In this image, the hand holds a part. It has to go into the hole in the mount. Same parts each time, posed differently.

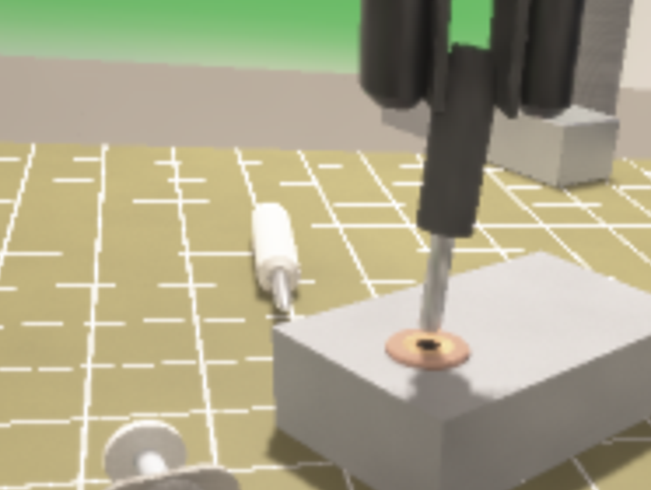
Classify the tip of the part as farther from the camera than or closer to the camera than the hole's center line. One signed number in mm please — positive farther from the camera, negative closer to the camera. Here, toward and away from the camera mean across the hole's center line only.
0.0
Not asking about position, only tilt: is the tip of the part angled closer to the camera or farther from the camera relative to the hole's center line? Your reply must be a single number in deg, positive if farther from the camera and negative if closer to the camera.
-2.1
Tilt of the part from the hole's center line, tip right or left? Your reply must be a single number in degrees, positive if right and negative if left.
-4.9
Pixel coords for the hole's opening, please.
(428, 344)
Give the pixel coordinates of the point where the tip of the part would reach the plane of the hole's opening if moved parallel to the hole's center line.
(428, 344)

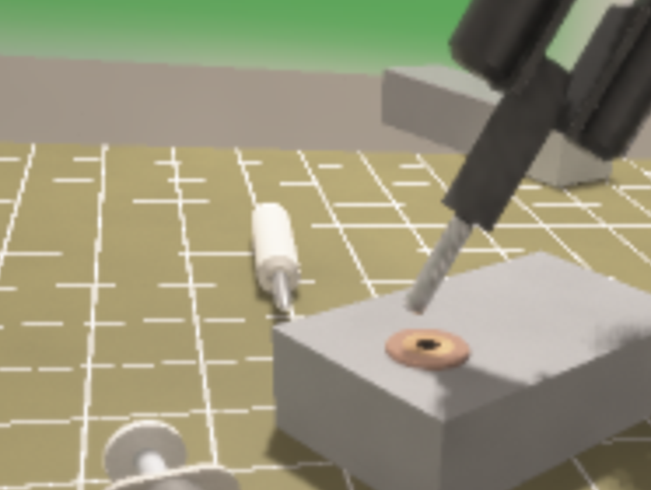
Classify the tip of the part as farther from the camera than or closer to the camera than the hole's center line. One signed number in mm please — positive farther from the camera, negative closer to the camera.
-0.3
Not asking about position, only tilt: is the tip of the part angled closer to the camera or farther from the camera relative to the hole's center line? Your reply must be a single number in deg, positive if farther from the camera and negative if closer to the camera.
-12.7
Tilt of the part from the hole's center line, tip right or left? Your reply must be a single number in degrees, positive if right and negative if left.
-26.9
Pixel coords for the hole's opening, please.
(428, 344)
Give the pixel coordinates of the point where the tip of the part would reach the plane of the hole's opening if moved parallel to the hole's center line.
(409, 344)

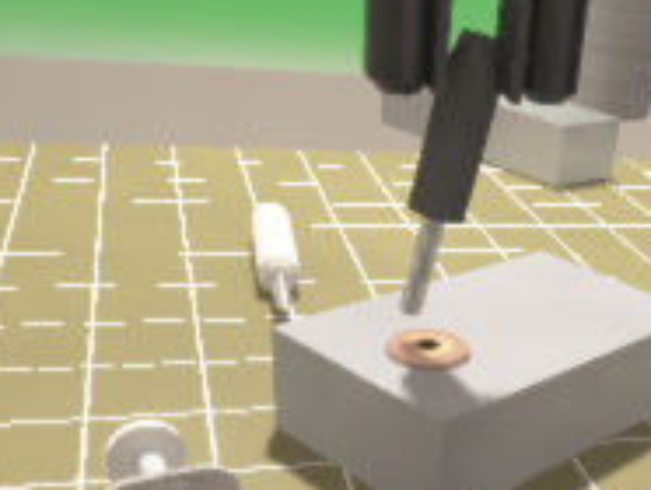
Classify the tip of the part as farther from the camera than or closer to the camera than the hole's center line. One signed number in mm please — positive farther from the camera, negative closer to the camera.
1.5
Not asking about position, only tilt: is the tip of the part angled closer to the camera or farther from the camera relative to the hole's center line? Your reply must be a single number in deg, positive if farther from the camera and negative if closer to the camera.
-1.0
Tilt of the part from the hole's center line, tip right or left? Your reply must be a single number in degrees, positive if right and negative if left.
-11.2
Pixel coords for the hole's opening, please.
(428, 344)
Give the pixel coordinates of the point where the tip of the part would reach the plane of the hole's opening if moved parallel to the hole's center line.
(408, 339)

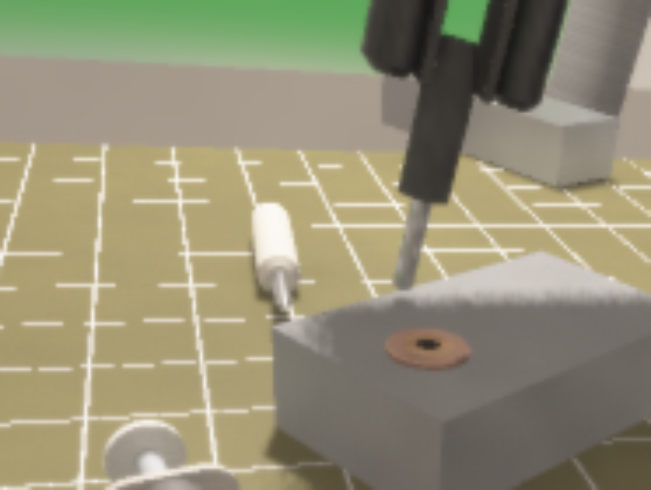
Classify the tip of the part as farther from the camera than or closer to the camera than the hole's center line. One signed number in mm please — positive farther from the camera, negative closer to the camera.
23.2
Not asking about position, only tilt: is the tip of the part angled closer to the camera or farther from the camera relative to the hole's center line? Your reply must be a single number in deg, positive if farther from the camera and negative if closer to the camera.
-4.4
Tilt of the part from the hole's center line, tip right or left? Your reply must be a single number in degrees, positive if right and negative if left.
-10.1
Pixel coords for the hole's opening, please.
(428, 344)
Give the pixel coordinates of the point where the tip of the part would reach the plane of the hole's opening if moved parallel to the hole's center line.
(401, 292)

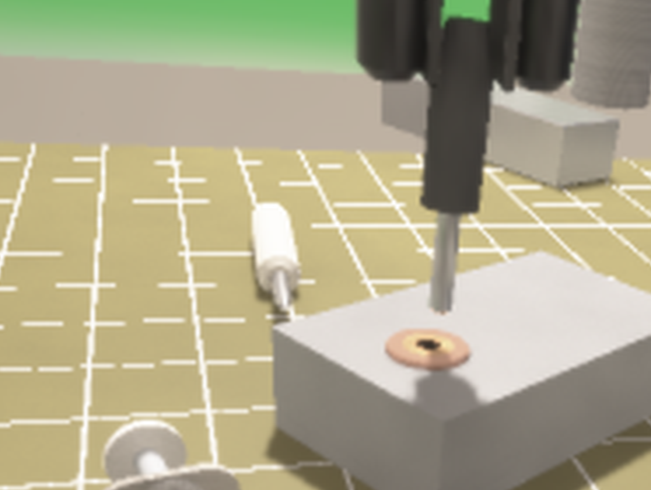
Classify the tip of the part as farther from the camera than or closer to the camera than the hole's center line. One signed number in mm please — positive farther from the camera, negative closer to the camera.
0.6
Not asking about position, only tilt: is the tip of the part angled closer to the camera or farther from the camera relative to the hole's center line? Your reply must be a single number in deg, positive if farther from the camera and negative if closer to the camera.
-1.6
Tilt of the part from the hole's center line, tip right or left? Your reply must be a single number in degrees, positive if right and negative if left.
-1.4
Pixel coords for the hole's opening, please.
(428, 344)
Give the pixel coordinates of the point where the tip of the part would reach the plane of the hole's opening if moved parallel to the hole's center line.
(437, 344)

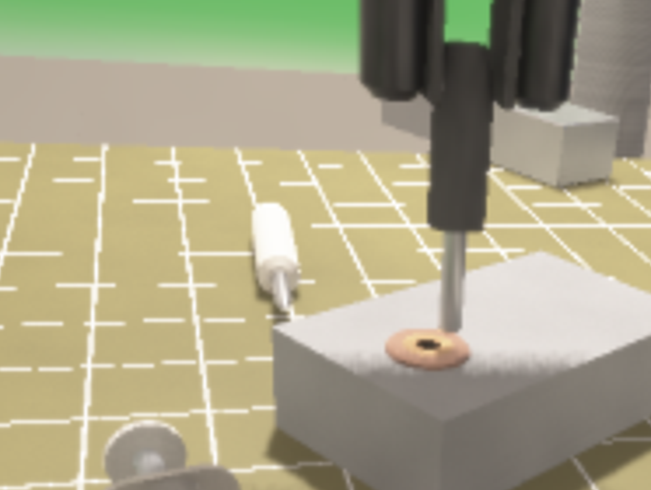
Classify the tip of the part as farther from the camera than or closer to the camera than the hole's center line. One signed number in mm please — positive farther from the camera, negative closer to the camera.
-0.3
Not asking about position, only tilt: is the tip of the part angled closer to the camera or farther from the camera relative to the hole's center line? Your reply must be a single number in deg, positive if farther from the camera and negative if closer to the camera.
-5.1
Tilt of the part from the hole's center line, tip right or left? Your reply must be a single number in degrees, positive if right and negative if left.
0.9
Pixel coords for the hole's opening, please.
(428, 344)
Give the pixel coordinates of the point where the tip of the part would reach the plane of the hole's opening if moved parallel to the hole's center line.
(448, 347)

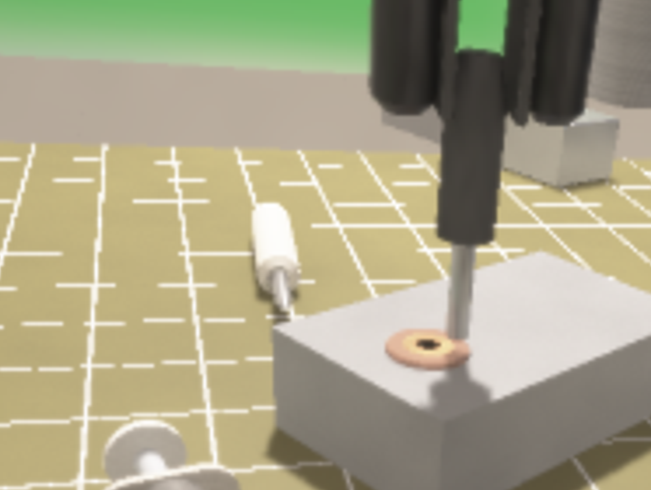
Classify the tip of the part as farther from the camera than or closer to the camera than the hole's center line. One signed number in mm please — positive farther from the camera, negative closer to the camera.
-1.8
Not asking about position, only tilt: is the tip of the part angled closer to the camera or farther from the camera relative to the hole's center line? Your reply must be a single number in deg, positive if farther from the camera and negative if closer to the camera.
0.0
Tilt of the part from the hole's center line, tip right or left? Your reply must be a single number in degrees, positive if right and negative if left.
0.0
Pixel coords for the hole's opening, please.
(428, 344)
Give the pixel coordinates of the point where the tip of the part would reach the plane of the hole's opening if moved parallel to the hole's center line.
(455, 351)

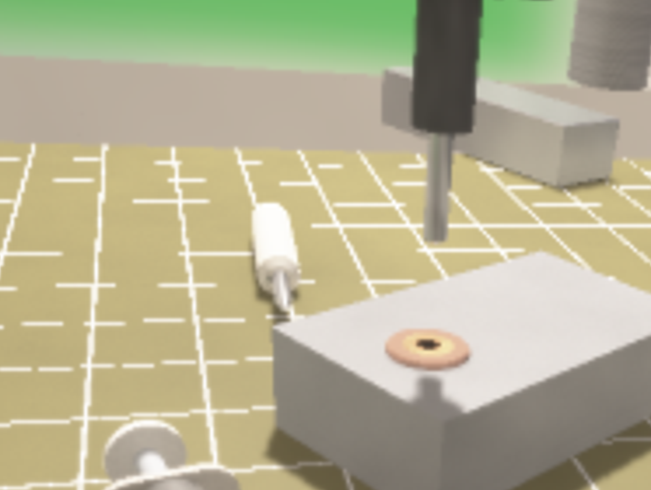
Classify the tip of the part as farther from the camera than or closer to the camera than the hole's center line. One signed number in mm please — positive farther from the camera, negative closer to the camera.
0.0
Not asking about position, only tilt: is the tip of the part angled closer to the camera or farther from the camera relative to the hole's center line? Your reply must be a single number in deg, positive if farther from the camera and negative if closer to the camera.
0.0
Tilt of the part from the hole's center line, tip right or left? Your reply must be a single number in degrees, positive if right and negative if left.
0.0
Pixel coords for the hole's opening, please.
(428, 344)
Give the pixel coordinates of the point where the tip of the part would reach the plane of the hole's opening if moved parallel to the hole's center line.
(428, 344)
